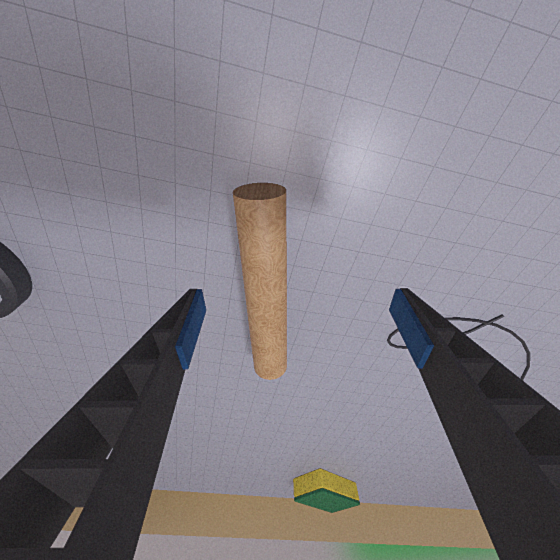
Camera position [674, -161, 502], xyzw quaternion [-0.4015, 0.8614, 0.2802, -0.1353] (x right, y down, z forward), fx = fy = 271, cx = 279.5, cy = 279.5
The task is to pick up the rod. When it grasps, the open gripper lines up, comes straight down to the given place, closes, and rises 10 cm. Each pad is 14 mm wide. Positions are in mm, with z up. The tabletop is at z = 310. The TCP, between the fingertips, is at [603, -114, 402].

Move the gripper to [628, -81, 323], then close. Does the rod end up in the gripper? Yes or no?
Yes

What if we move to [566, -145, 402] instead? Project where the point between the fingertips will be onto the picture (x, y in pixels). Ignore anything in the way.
[392, 311]

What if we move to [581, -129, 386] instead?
[343, 290]
